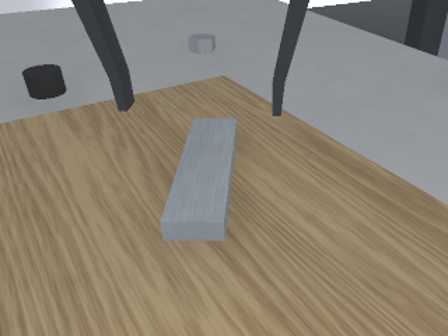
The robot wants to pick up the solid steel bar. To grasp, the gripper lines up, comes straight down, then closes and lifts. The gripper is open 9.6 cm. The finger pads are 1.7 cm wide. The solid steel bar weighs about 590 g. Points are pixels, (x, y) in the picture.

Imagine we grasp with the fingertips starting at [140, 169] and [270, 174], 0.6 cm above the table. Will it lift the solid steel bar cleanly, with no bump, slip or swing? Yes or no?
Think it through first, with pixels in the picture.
Way in: clear.
The fingers overlap it by 0.9 cm from their tips.
Width at the pads: 3.8 cm
Once gripped, the pads press on it head-on.
Weight: about 590 g
Center of mass: [206, 168], 0.2 cm horizontally from the middle of where it's gripped
The pads can hold that.
Answer: Yes
